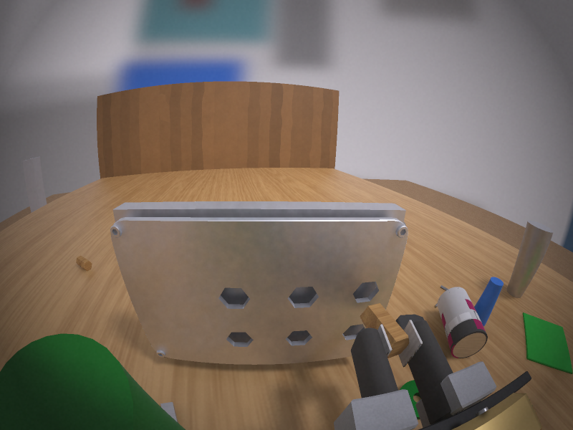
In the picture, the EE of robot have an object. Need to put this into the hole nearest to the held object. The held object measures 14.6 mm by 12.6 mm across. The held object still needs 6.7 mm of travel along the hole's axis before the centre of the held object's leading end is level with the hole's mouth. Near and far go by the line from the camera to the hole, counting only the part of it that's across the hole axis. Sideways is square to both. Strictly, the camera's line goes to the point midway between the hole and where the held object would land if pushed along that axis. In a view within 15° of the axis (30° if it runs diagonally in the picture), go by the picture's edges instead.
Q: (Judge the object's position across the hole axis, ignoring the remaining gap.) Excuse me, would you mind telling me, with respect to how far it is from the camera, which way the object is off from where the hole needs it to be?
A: Too far from the camera

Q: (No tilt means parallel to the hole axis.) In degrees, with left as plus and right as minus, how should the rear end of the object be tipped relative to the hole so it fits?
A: +6°

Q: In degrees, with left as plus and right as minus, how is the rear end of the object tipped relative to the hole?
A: -6°
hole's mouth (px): [366, 292]
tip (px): [371, 313]
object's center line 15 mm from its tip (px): [385, 331]
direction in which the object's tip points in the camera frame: [-0.19, -0.28, 0.94]
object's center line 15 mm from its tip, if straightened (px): [382, 332]
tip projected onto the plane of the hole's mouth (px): [366, 305]
